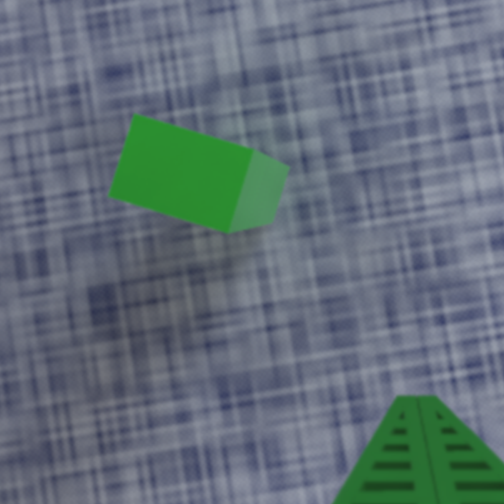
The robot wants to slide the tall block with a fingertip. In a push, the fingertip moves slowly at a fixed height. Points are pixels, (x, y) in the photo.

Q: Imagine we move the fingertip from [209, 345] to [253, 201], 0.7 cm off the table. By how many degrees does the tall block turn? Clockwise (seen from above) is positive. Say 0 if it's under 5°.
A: -25
